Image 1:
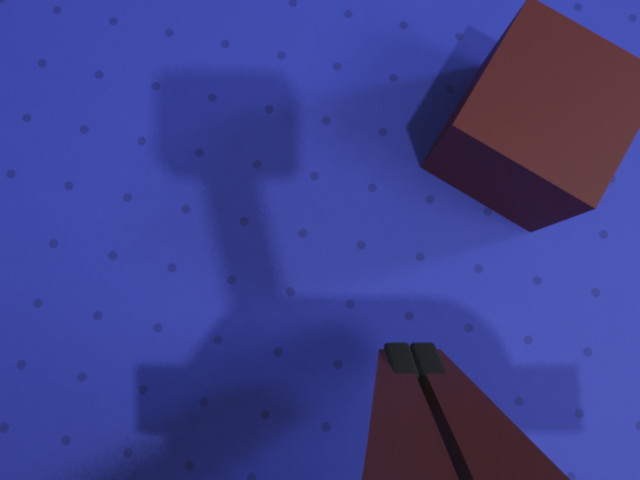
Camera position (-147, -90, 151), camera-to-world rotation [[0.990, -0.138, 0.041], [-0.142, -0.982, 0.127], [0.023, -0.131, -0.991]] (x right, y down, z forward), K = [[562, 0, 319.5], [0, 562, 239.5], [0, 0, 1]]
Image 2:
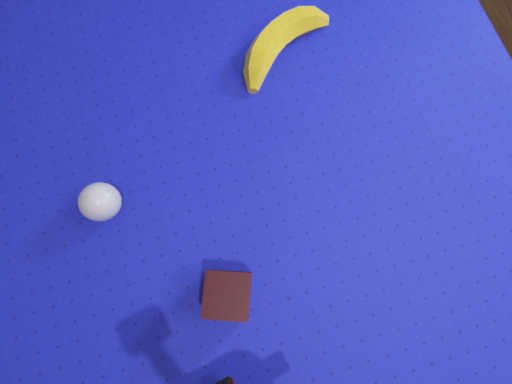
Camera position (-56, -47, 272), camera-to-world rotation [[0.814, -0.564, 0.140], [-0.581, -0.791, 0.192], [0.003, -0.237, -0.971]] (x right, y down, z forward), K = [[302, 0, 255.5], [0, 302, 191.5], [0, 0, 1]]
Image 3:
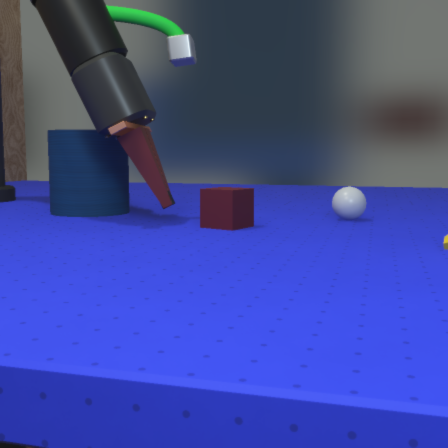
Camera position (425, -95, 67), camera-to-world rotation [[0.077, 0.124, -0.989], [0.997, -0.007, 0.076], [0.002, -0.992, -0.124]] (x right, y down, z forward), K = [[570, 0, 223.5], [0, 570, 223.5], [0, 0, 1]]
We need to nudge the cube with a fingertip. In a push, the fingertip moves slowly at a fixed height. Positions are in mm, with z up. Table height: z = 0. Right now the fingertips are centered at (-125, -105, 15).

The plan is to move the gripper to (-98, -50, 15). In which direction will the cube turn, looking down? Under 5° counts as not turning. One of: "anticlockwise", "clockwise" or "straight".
clockwise

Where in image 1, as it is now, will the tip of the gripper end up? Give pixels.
(477, 126)

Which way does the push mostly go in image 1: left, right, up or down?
up
